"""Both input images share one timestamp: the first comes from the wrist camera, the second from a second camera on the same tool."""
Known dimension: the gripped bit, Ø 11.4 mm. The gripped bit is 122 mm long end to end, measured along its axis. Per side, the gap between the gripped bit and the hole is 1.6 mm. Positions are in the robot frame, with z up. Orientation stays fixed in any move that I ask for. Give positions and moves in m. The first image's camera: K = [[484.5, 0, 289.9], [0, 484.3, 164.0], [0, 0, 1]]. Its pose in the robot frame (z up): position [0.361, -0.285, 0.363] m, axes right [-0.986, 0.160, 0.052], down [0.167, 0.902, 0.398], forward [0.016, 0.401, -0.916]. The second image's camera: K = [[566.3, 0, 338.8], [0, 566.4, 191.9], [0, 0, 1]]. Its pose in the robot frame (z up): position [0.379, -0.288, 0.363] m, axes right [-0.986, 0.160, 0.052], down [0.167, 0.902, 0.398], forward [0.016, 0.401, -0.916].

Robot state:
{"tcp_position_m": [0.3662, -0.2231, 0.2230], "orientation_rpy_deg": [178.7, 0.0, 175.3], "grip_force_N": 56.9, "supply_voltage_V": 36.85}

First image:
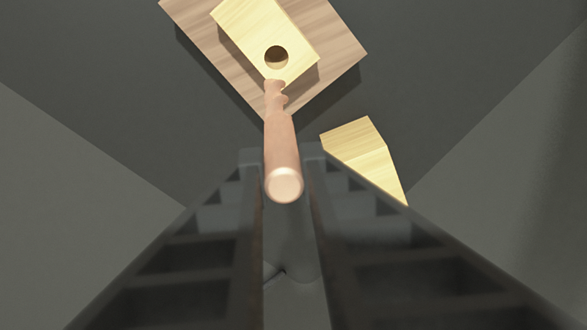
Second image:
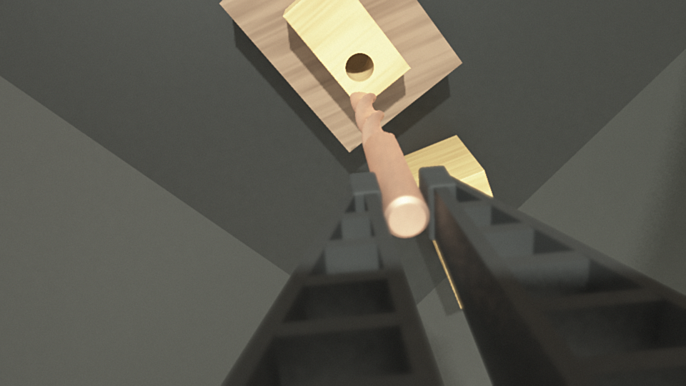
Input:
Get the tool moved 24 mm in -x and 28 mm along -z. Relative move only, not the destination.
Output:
[-0.0240, 0.0000, -0.0280]

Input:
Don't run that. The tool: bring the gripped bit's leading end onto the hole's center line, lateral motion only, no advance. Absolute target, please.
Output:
[0.3634, -0.2285, 0.2230]
